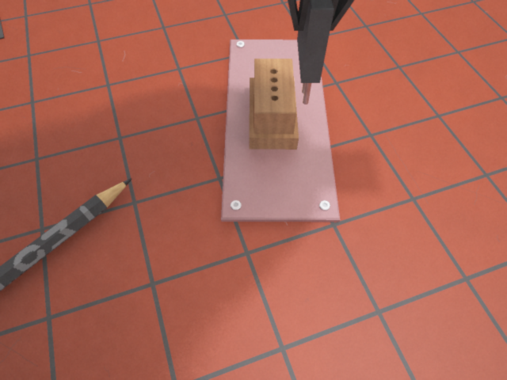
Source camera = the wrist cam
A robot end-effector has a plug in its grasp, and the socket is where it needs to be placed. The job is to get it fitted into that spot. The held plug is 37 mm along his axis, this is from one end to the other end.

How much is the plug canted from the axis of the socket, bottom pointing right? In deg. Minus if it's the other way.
0
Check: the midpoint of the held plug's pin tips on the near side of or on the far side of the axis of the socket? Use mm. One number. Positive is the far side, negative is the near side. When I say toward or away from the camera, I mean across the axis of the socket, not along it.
-12.9
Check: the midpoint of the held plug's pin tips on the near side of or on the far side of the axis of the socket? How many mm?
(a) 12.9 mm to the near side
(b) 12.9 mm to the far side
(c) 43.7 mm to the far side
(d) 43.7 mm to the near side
a
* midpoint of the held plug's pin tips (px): (304, 86)
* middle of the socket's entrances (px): (274, 83)
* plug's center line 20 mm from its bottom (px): (311, 38)
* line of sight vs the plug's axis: 47 deg
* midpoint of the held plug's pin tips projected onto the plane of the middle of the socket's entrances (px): (300, 110)
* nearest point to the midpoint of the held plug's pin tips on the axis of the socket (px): (275, 60)
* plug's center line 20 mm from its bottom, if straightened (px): (311, 37)
